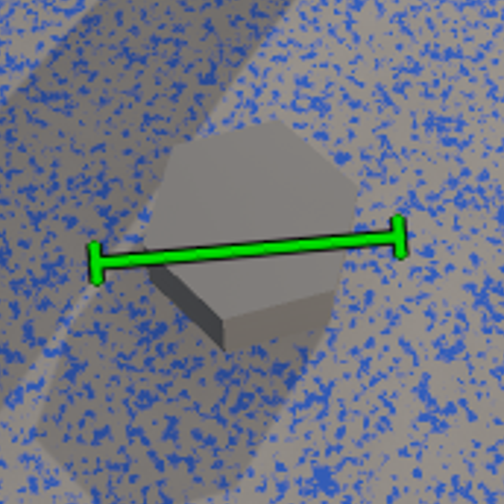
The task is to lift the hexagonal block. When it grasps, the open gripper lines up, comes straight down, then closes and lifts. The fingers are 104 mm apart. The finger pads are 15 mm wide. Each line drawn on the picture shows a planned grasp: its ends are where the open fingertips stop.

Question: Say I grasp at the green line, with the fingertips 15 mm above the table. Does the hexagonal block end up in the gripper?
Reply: Yes
